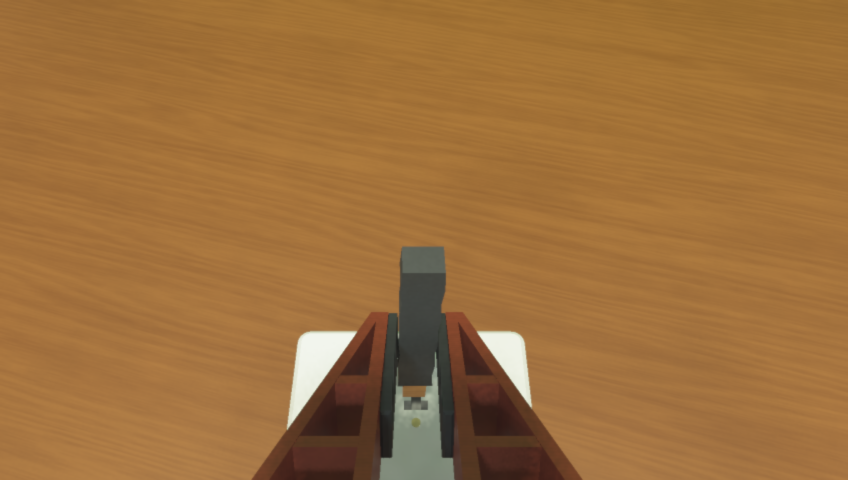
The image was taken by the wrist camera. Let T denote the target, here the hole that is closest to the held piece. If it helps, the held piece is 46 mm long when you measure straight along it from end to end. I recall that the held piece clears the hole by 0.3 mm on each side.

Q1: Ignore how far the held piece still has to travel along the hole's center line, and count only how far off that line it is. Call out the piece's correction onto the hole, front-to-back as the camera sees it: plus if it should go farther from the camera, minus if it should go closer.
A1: +1.1 mm
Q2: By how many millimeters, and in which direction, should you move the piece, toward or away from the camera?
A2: 1.1 mm away from the camera
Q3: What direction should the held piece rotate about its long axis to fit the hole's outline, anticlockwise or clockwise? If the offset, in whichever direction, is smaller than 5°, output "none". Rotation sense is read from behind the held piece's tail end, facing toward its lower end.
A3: none
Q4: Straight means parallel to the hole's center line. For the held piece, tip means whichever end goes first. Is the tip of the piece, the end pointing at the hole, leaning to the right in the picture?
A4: No
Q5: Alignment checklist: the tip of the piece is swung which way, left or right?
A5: left
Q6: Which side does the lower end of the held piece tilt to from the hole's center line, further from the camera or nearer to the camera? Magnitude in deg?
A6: 2.3° nearer
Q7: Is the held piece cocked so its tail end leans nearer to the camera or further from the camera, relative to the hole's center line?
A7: Further
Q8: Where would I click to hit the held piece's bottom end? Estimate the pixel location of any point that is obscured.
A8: [413, 386]
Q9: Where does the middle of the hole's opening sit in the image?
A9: [416, 398]
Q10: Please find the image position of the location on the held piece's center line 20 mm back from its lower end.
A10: [417, 341]
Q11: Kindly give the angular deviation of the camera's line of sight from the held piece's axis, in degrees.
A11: 23.7
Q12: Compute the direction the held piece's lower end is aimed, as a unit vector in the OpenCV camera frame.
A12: [-0.04, 0.61, 0.79]
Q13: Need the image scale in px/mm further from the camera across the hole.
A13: 4.4
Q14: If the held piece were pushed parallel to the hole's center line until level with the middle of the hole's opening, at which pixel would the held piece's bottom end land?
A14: [413, 403]
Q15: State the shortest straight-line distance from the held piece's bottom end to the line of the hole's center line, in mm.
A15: 1.2
